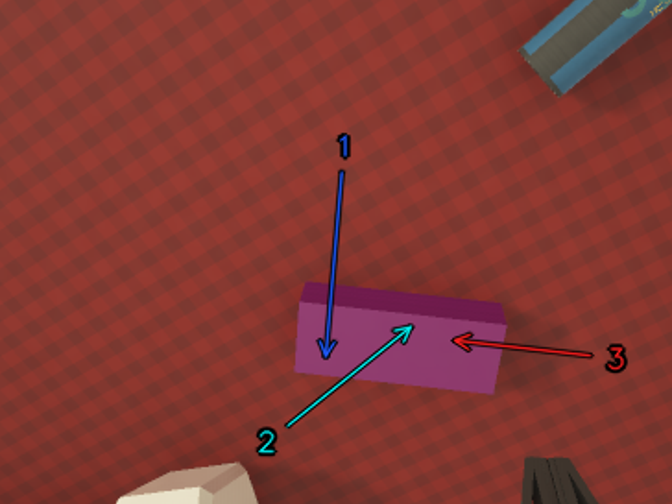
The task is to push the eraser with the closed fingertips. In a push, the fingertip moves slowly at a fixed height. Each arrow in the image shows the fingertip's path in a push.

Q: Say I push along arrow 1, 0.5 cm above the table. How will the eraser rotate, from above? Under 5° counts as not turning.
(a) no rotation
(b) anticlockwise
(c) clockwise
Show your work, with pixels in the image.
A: The push goes from (341, 172) to (325, 356).
In the image, it goes mostly down.
The center of mass is at (398, 337).
The push's line passes left of the center of mass.
Pushing down, left of the center of mass, turns it counterclockwise.
Answer: b
